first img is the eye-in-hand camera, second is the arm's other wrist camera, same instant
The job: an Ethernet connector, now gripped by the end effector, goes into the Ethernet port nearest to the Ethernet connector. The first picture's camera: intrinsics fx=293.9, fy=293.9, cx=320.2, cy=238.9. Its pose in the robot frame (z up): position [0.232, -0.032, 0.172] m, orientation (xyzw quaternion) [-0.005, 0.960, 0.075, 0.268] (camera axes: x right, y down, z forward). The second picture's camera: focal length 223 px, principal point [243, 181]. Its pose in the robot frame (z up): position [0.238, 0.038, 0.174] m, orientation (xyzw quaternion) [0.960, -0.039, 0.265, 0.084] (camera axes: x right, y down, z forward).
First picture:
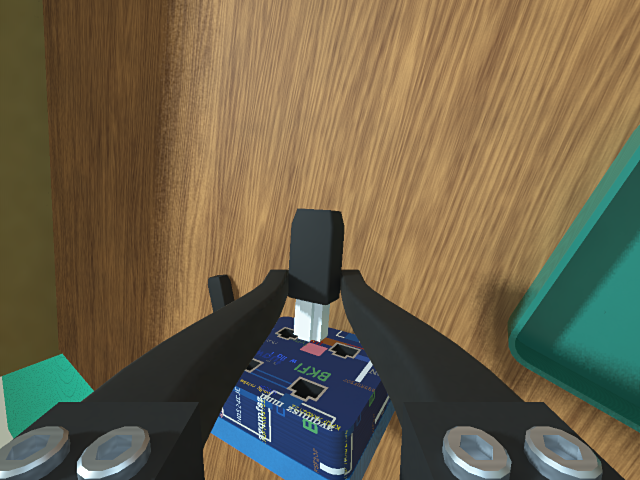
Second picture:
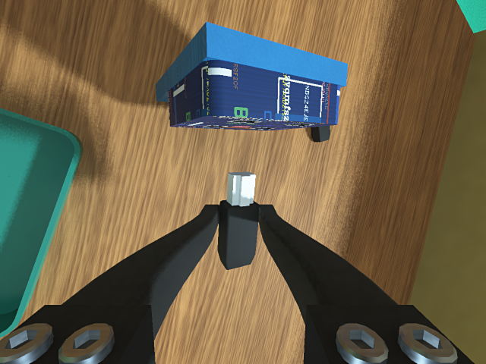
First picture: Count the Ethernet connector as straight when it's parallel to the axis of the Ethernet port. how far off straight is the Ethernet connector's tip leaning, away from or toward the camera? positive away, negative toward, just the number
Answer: -5°

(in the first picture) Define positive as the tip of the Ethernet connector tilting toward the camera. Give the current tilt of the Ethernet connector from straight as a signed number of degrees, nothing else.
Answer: 5

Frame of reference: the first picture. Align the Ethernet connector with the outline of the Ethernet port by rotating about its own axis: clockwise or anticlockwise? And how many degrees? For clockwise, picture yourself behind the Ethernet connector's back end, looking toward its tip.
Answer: Clockwise, 4 degrees

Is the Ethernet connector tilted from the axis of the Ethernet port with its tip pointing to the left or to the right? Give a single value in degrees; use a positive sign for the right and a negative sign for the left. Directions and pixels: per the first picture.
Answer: -4

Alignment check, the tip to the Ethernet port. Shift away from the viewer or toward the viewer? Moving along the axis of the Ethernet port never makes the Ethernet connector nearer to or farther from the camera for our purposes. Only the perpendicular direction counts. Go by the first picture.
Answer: Away

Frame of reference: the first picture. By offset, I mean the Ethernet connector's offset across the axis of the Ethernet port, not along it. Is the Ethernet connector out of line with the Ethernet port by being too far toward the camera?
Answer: Yes
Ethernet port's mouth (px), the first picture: [307, 388]
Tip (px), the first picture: [310, 335]
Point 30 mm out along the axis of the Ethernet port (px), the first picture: [307, 320]
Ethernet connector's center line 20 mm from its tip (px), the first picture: [314, 285]
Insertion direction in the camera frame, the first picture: [0.00, 0.99, 0.16]
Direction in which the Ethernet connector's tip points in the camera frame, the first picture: [-0.07, 0.99, 0.08]
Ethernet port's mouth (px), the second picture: [245, 121]
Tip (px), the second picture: [241, 173]
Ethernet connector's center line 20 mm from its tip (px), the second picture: [239, 211]
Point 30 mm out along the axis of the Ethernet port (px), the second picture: [244, 183]
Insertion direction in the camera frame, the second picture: [0.00, -0.99, -0.16]
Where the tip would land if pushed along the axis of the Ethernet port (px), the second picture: [241, 121]
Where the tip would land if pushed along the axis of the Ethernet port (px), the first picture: [311, 392]
